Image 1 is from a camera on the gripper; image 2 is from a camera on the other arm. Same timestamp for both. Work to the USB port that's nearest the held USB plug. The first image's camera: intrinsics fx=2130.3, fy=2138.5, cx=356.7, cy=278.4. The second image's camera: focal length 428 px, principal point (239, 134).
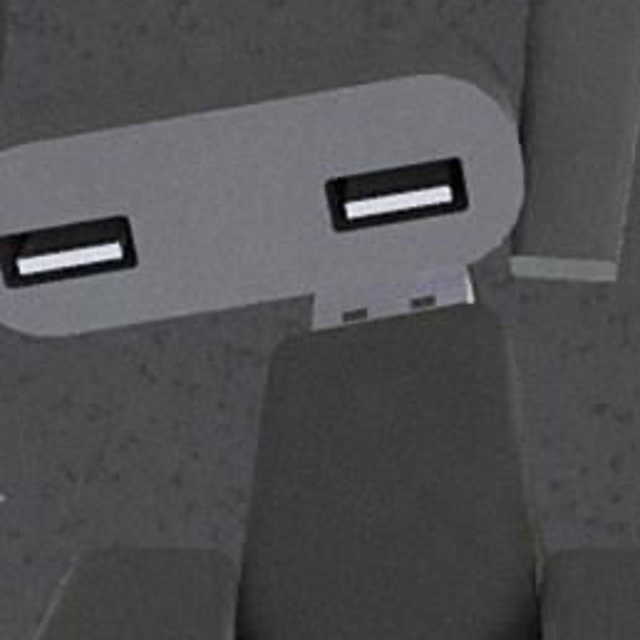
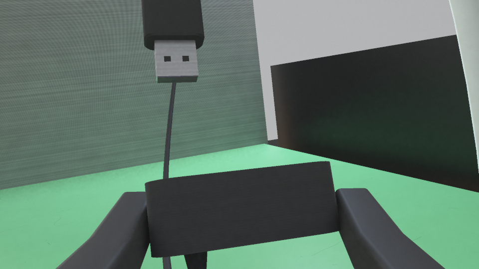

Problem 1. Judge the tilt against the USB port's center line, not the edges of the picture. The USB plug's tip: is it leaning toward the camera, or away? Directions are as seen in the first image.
toward
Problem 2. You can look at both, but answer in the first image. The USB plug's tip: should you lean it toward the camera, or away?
away
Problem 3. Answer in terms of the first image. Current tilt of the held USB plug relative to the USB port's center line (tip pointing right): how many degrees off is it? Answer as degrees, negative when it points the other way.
+0.7
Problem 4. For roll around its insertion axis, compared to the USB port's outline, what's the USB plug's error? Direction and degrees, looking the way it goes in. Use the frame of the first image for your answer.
Counterclockwise 2.0°
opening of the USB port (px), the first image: (396, 195)
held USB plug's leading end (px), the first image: (395, 302)
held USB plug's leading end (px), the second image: (177, 79)
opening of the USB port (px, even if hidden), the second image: (187, 179)
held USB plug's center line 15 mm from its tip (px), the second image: (173, 34)
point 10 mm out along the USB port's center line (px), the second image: (183, 144)
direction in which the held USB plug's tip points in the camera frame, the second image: [0.12, 0.96, -0.27]
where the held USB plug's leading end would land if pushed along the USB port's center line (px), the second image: (188, 179)
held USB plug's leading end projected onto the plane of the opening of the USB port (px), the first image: (394, 194)
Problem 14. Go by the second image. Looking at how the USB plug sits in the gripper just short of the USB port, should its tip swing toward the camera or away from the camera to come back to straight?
Its tip should swing 5.9° away from the camera.
